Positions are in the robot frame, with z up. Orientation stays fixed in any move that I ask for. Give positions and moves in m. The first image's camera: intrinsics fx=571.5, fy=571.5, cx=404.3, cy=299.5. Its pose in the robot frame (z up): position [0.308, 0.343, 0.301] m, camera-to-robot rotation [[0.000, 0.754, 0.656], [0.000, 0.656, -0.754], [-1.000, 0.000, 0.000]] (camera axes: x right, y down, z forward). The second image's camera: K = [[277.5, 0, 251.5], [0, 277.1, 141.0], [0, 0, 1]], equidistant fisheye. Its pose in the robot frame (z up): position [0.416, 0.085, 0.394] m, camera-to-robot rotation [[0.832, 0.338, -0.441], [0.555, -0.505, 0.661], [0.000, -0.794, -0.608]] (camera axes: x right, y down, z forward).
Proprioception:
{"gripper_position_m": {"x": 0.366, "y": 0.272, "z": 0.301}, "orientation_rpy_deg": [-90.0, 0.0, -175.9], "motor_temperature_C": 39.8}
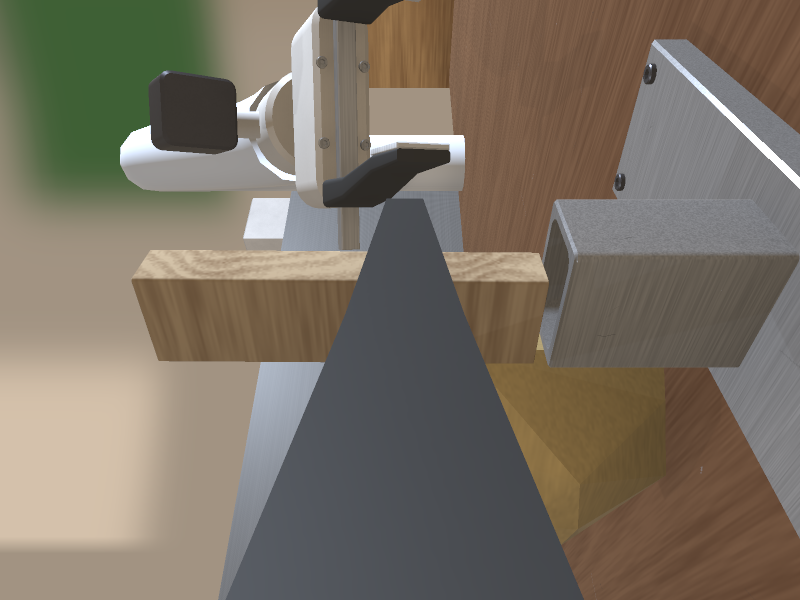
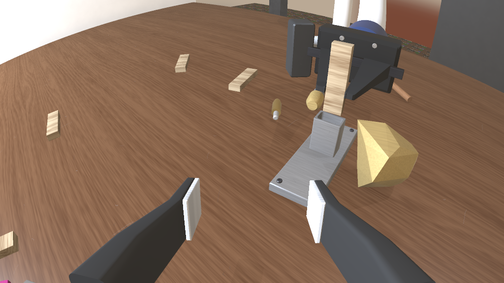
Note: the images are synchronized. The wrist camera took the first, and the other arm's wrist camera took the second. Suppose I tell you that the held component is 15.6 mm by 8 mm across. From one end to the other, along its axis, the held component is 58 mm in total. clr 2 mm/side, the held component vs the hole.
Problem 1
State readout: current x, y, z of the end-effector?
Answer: {"x": 0.366, "y": 0.272, "z": 0.301}

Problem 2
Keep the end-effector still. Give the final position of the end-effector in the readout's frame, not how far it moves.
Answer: {"x": 0.366, "y": 0.272, "z": 0.301}
